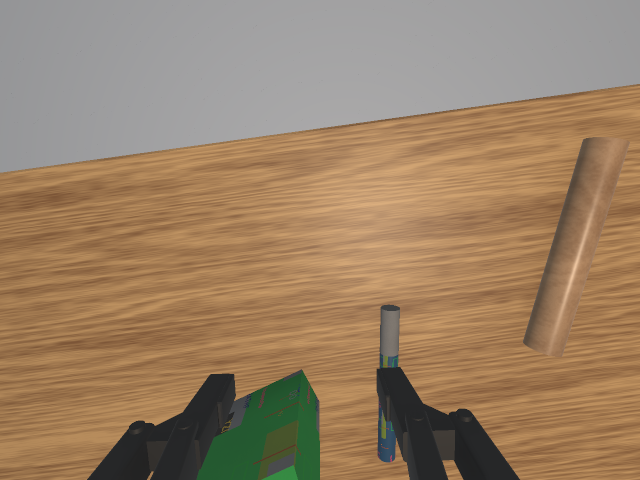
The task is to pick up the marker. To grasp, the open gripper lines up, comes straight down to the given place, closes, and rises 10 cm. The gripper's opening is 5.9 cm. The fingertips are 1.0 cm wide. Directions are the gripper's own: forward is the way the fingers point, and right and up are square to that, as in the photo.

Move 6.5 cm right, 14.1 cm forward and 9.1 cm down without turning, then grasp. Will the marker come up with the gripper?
No.

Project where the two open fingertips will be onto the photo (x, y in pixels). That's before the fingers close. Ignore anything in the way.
(357, 388) and (426, 385)

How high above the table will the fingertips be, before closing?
1.5 cm
